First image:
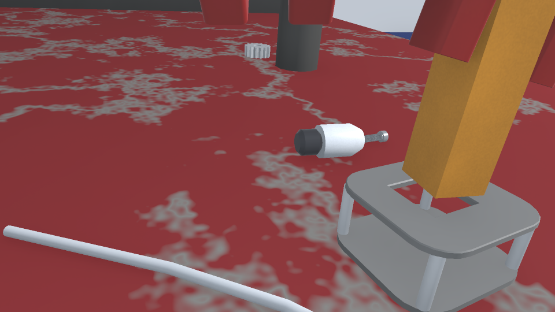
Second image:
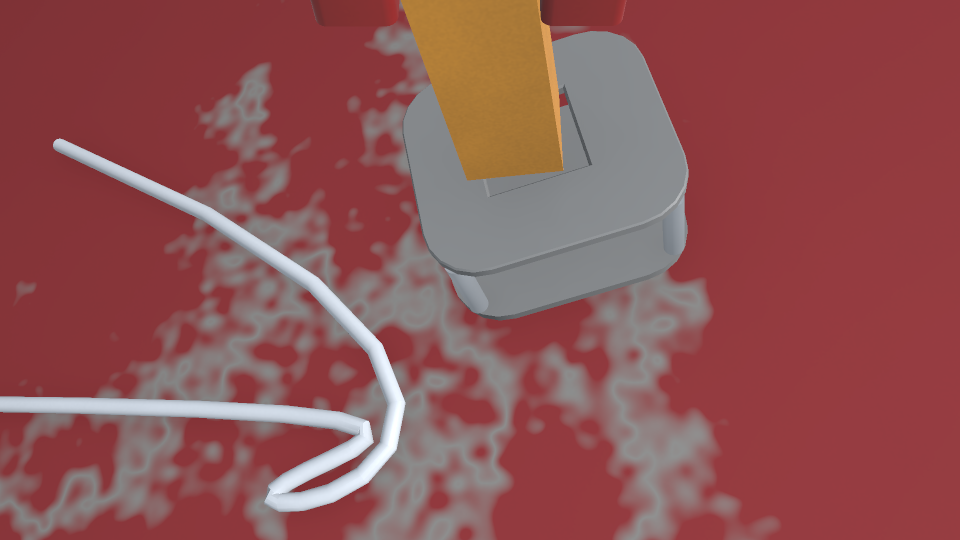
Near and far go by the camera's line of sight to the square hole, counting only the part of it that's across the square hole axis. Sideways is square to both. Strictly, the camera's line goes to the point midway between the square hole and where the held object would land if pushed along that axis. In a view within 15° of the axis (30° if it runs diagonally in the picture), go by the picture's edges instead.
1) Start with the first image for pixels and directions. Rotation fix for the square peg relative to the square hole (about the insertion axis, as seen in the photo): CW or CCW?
CCW
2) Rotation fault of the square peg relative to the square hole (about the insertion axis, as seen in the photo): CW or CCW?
CW
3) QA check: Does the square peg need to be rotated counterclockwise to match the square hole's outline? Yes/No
Yes
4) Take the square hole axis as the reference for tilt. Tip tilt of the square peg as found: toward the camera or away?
As found, the tip is tilted 2° toward the camera.
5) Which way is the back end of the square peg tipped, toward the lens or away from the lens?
Away from the lens
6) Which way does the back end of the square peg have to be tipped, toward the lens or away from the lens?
Toward the lens
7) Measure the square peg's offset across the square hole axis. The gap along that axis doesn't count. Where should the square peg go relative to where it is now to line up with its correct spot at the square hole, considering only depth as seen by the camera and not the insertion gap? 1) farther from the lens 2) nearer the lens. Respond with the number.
1
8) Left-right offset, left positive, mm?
-2.0 mm
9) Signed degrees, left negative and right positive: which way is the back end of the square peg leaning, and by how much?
+2°
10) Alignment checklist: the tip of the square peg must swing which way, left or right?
right
